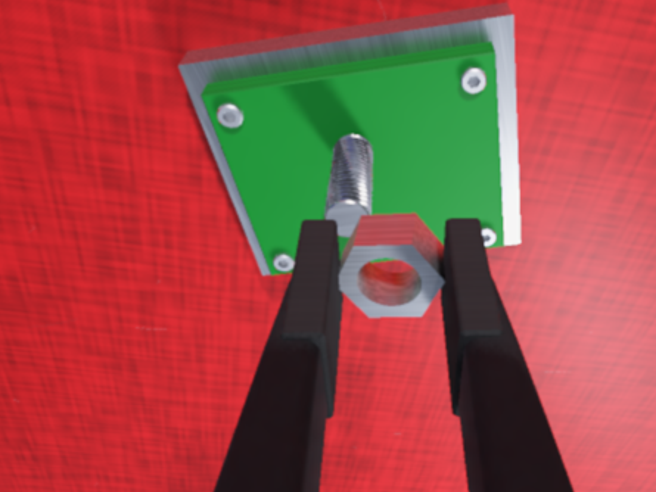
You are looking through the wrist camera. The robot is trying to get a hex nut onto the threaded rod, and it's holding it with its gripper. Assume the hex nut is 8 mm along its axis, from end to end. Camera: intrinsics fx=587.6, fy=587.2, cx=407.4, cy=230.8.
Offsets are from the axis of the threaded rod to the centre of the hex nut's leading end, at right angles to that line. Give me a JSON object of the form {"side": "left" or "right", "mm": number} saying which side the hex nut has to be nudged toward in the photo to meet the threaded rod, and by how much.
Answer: {"side": "left", "mm": 9.2}
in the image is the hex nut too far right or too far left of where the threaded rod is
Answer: too far right
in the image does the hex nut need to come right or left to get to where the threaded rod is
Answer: left
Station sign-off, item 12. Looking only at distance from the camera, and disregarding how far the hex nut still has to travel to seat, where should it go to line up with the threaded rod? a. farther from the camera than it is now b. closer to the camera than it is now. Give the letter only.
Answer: a
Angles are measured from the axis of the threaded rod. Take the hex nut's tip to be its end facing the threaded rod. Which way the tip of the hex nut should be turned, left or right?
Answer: It should be turned to the left.
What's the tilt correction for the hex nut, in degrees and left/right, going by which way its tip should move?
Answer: 6° left
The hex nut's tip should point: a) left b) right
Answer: a
